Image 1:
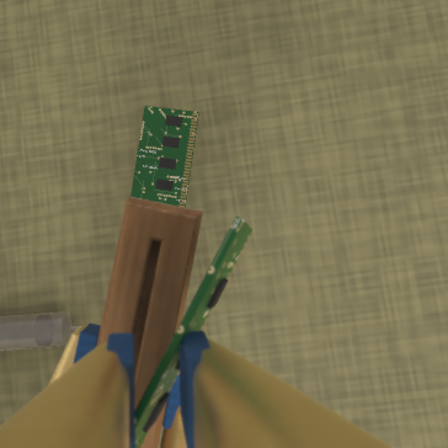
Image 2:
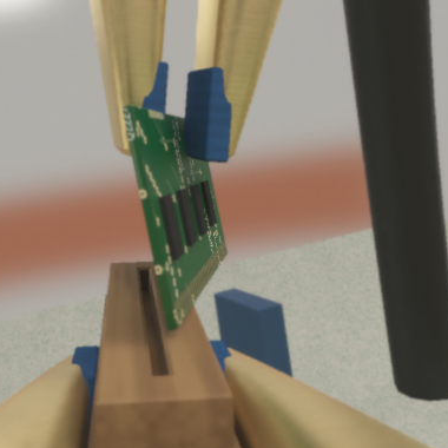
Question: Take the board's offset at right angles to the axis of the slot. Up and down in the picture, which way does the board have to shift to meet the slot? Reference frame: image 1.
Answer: Down
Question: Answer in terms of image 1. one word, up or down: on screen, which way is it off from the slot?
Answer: up
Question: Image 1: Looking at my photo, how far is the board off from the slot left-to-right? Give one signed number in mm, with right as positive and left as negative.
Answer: +13.8 mm
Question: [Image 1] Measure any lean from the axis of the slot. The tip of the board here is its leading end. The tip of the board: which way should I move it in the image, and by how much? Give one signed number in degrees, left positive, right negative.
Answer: 9.0°
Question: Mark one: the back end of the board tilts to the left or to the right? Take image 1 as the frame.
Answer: left
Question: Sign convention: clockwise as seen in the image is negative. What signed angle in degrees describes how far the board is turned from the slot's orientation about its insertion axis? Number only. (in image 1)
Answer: -16.8
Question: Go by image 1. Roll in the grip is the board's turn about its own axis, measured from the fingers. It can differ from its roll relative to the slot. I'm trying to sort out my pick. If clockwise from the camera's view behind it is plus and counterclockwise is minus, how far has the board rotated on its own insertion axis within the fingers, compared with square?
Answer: 29.8°
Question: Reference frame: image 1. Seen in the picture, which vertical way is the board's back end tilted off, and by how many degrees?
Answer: Up, 6.0°
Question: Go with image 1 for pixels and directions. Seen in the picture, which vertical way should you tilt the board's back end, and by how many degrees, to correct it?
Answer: Down, 6.0°
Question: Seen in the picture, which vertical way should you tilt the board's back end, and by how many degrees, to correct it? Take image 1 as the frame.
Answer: Down, 6.0°
